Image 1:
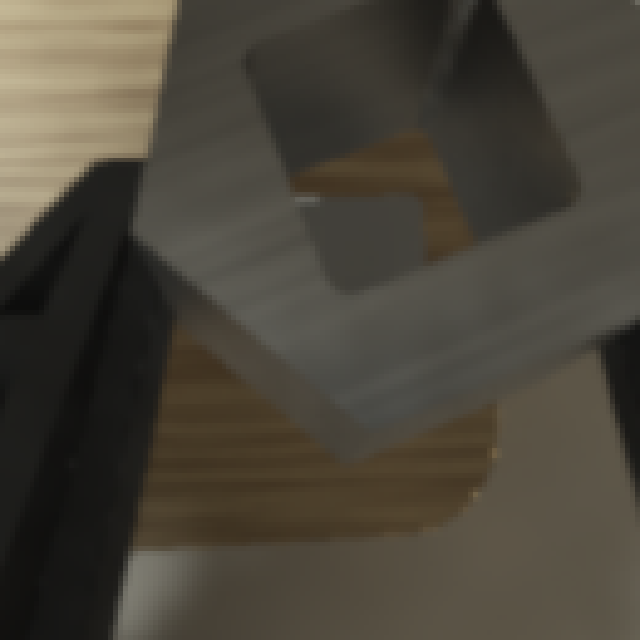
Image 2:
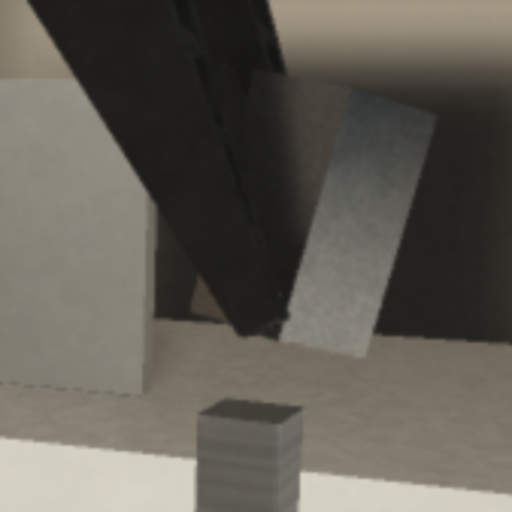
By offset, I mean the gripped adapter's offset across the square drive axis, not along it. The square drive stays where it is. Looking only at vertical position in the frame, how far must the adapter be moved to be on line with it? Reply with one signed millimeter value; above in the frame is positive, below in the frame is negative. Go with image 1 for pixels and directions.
-2 mm
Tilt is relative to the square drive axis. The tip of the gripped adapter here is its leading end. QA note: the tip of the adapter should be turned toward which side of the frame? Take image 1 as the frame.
Left
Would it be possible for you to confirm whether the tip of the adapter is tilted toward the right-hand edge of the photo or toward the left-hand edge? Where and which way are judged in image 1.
It is tilted toward the right-hand edge.
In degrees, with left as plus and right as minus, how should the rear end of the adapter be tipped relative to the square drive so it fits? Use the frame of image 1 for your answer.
-6°
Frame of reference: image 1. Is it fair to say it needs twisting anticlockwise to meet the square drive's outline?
No
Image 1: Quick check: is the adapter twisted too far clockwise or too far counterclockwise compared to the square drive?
counterclockwise
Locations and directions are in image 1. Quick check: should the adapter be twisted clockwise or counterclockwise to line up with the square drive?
clockwise
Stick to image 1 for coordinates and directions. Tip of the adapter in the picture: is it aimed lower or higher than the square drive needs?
lower
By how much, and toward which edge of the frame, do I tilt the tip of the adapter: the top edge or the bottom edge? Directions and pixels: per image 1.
12° toward the top edge
